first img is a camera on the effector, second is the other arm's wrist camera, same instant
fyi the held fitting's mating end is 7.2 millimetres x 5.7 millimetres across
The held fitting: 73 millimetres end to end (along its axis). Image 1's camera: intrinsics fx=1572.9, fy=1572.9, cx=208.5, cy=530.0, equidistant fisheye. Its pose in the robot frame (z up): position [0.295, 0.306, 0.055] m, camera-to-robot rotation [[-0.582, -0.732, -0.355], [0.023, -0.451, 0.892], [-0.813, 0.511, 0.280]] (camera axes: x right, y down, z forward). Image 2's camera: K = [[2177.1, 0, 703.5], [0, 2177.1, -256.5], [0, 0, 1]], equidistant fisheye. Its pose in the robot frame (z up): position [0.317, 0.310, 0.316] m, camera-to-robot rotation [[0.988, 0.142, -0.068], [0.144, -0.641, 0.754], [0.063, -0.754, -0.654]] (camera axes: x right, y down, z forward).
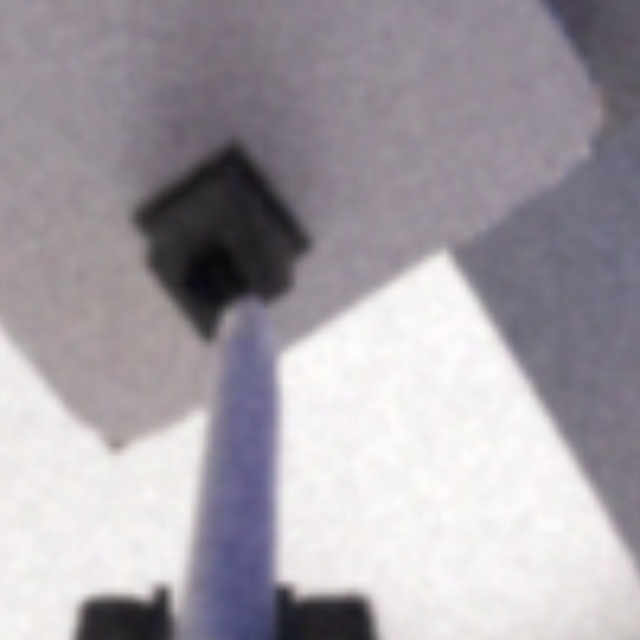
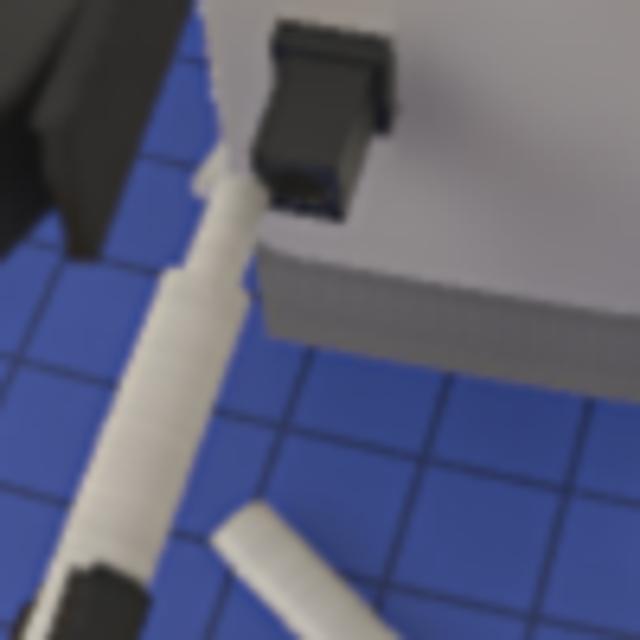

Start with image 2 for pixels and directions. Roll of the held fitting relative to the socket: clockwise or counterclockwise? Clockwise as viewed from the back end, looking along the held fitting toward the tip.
Clockwise
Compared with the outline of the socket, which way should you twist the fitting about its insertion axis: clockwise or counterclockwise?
Twist it counterclockwise.
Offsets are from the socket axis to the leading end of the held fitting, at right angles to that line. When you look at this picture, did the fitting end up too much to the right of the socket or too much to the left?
left
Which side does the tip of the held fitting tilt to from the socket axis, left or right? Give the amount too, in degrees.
Right, 1°
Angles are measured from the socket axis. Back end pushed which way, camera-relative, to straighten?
Away from the camera.
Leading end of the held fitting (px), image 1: (254, 327)
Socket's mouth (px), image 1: (219, 275)
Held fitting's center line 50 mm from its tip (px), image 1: (235, 545)
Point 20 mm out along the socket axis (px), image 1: (215, 335)
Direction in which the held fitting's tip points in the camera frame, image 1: [0.06, -0.48, 0.88]
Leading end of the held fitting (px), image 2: (243, 193)
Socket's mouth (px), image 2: (297, 189)
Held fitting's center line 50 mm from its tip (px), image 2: (124, 509)
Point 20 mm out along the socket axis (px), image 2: (255, 312)
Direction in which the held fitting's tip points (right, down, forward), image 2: [0.15, -0.61, 0.78]
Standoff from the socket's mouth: 2 mm
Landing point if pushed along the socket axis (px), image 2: (248, 180)
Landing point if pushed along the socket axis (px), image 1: (254, 320)
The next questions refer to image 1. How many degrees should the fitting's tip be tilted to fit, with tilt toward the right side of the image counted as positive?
-2°
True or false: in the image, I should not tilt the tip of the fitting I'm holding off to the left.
False
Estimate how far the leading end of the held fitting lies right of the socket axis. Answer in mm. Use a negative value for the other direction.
4
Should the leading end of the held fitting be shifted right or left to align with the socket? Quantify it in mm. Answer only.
Left, 4 mm
